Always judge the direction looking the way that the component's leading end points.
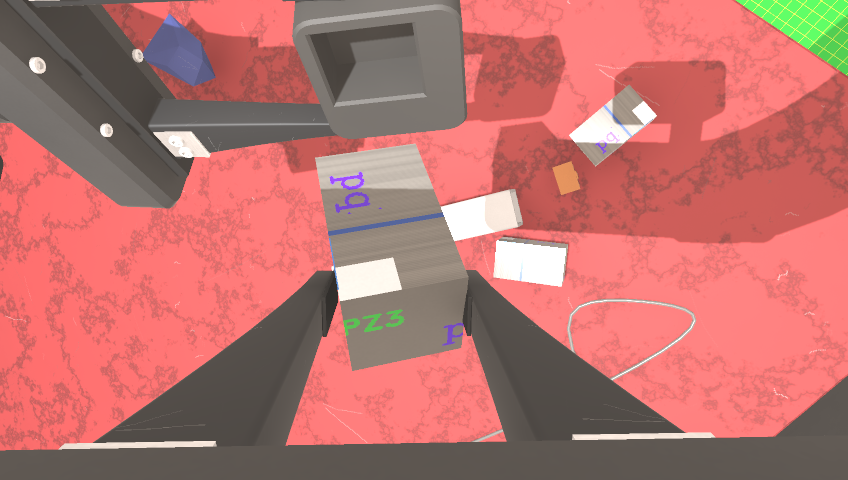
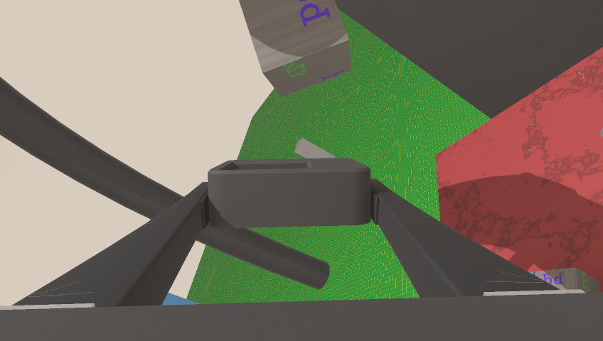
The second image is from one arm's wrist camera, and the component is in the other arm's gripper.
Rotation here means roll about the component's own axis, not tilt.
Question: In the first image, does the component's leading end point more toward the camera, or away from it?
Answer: away
